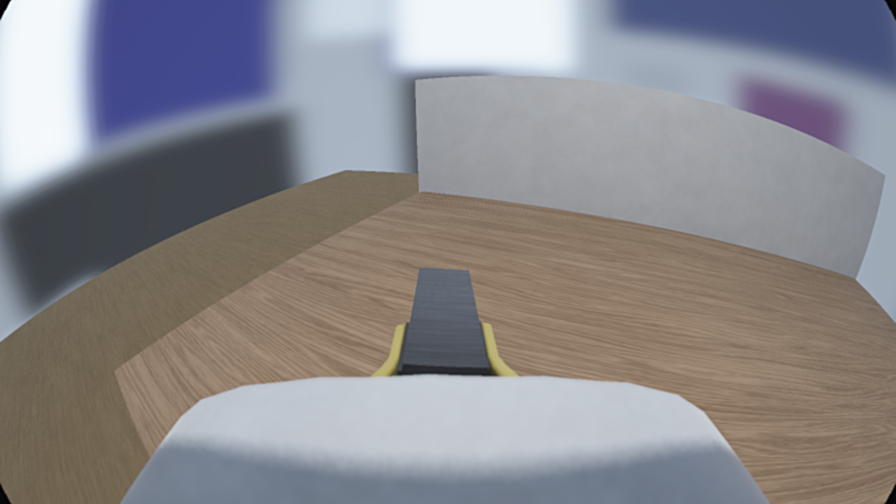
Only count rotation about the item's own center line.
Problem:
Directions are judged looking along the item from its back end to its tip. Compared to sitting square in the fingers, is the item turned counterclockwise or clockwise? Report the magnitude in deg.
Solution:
clockwise, 5°
